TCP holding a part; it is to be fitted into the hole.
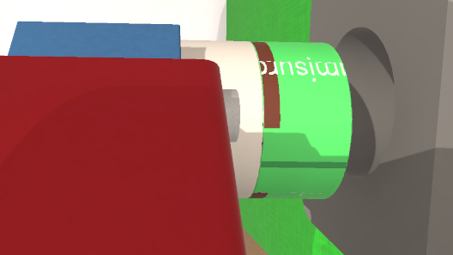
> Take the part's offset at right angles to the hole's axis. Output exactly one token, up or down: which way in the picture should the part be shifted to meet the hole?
up
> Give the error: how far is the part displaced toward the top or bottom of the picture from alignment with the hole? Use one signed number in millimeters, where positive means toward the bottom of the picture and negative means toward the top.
+3.2 mm
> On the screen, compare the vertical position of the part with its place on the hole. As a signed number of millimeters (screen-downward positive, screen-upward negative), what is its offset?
+3.2 mm
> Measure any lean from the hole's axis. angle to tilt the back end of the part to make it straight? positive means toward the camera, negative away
+2.1°
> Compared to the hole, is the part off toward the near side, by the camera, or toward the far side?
Toward the near side, 4.0 mm.
